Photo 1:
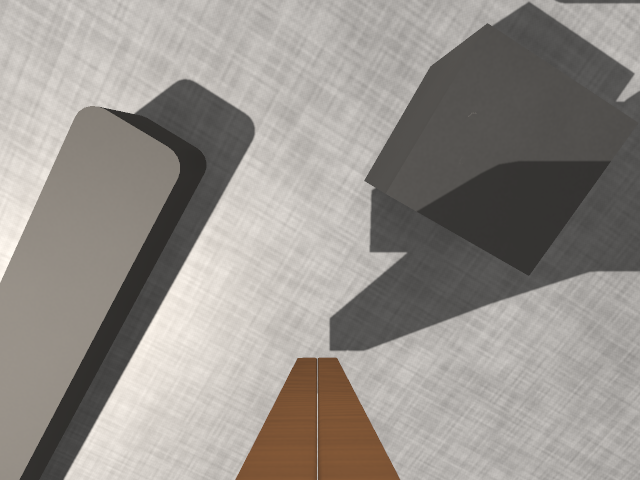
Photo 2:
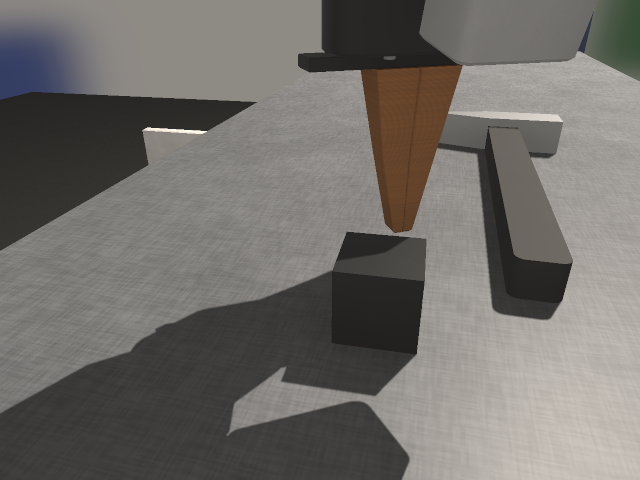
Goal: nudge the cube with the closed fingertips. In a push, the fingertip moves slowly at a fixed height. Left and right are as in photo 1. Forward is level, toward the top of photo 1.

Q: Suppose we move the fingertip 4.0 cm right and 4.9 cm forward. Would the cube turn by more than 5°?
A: Yes.
